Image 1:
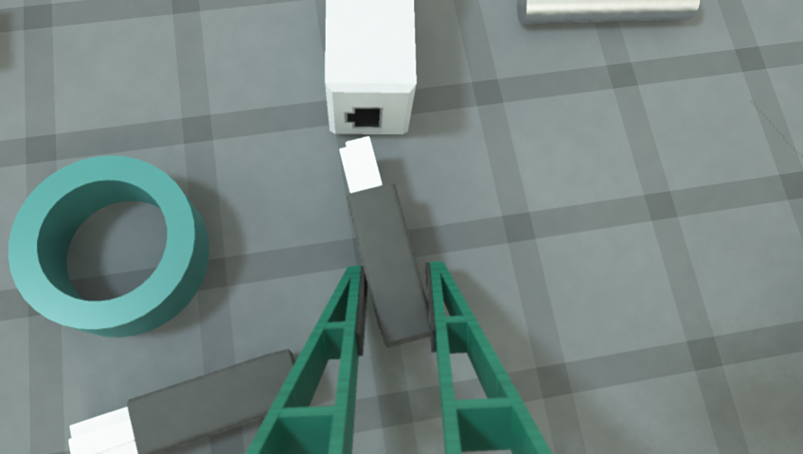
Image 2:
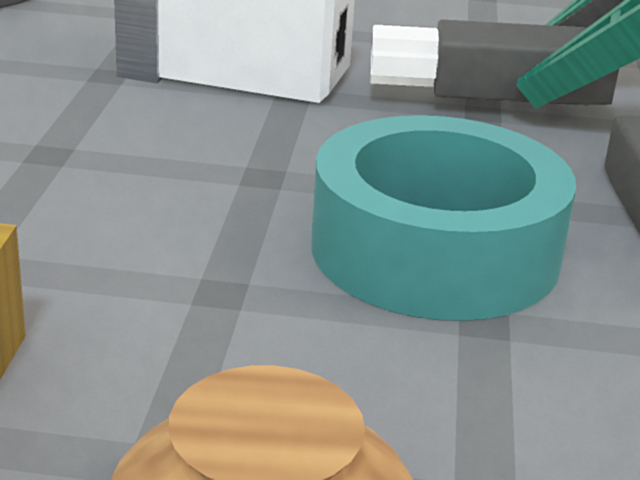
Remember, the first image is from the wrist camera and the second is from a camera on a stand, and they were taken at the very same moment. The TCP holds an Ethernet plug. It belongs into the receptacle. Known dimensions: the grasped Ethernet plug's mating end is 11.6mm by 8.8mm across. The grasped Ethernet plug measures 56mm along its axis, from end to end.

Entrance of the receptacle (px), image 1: (367, 117)
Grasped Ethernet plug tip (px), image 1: (359, 147)
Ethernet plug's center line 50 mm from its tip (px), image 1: (403, 317)
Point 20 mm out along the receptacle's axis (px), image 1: (367, 184)
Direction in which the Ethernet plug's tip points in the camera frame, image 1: [-0.25, -0.93, 0.27]
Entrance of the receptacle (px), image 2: (341, 36)
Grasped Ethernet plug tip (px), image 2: (371, 54)
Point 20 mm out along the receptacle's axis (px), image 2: (425, 48)
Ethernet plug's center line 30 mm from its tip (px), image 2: (500, 61)
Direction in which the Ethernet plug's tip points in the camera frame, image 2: [-1.00, -0.06, 0.01]
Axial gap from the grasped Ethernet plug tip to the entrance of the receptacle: 8 mm
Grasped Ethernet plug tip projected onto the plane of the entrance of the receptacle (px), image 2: (338, 49)
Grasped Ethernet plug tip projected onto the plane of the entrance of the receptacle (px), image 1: (359, 121)
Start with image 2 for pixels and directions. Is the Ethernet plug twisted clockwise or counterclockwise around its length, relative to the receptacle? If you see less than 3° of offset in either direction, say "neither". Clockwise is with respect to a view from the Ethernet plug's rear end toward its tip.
Counterclockwise
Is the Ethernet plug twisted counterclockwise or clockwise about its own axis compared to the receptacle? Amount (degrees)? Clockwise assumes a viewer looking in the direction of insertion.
Counterclockwise, 6°
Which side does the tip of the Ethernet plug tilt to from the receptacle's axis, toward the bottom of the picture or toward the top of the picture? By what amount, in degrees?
Down, 5°
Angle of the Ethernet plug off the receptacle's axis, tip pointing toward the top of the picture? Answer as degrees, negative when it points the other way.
-5
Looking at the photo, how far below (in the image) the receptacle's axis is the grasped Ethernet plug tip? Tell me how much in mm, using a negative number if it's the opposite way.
3
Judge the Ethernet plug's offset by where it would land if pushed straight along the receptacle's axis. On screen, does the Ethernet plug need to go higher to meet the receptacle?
Yes
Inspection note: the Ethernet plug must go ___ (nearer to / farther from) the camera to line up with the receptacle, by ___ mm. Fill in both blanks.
Farther from, 1 mm
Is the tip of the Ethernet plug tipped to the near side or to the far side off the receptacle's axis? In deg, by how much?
Near side, 12°
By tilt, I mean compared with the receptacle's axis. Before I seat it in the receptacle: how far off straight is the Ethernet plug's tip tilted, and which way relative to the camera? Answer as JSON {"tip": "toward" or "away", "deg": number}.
{"tip": "toward", "deg": 12}
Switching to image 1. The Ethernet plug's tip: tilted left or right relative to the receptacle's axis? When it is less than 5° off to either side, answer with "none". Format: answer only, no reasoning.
Left
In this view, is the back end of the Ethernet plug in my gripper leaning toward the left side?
No
